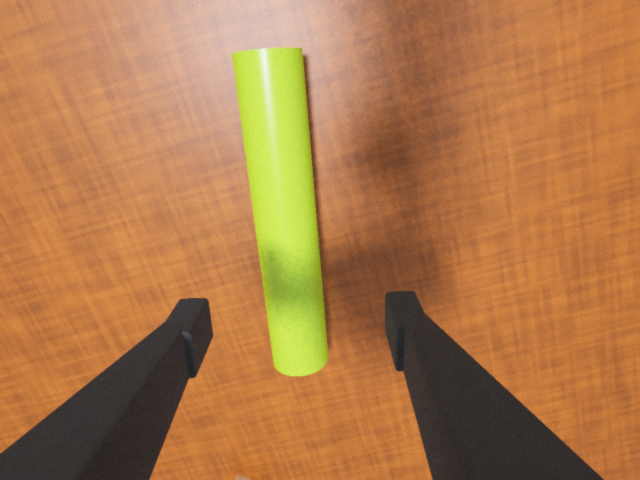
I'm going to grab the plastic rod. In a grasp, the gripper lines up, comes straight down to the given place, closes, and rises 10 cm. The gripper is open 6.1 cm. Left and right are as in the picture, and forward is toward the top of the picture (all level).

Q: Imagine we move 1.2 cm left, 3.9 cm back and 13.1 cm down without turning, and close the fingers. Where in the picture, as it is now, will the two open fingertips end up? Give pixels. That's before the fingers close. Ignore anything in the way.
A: (244, 269) and (335, 266)

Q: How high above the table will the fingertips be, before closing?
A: 1.4 cm

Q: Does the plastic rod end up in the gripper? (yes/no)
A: yes

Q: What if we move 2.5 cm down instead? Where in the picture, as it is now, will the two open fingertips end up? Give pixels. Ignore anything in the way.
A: (225, 287) and (375, 281)

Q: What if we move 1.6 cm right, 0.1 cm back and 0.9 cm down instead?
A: (261, 308) and (425, 303)

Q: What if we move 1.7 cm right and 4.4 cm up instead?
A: (239, 404) and (478, 397)

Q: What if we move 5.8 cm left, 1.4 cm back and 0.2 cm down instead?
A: (56, 349) and (222, 344)
